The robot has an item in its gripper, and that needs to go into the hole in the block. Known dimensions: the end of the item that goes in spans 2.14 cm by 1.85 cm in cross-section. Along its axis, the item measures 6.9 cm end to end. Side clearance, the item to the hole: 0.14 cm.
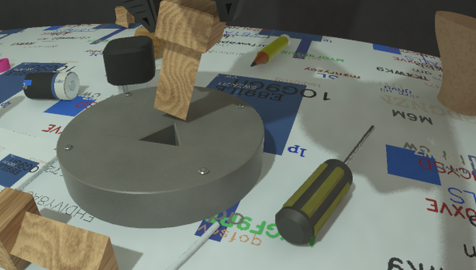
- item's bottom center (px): (173, 109)
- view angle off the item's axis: 58 degrees
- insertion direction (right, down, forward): [0.09, 0.80, 0.60]
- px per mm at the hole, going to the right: 1.7
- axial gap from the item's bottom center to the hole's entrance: 6.0 mm
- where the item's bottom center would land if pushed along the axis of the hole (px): (174, 117)
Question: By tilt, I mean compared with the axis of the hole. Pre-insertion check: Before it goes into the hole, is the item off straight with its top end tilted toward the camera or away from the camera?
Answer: Its top end is tilted 7° toward the camera.
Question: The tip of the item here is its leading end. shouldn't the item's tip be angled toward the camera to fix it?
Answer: yes
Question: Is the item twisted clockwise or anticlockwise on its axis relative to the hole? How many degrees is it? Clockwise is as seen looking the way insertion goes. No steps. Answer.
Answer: 1 degree clockwise
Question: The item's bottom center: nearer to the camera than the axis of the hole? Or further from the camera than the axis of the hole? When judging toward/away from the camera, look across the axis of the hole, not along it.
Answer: further
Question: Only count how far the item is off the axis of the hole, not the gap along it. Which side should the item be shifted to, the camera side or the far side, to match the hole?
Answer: The camera side, 20.0 mm.
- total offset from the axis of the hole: 21.4 mm
